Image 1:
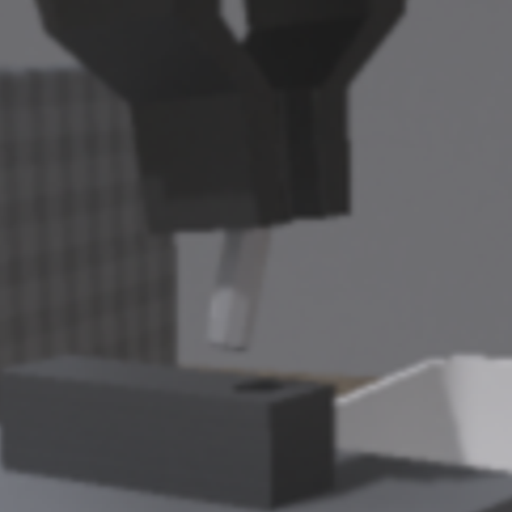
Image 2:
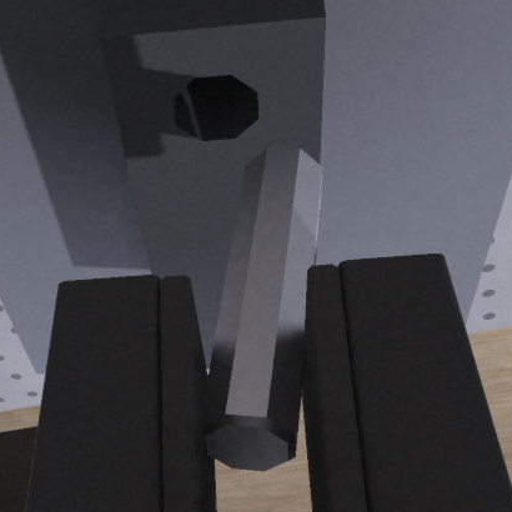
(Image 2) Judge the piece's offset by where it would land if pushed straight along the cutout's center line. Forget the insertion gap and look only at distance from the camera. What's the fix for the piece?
Move it toward the camera.

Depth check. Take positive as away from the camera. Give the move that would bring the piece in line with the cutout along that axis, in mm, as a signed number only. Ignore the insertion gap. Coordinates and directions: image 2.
-1.9

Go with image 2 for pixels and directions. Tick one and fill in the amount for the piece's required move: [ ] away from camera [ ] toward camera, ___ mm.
Toward camera, 1.9 mm

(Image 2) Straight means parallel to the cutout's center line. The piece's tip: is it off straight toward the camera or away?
Away, by 7°.

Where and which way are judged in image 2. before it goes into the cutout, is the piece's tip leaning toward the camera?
no

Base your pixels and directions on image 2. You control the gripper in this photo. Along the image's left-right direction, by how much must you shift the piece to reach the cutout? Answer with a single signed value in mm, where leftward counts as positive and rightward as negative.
+6.3 mm

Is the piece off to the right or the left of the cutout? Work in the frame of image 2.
It's off to the right.

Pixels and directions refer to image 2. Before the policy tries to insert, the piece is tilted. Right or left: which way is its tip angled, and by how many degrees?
Right, 9 degrees

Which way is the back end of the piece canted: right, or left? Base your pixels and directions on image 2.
It's canted left.

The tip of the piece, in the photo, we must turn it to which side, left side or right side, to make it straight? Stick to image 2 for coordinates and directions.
left
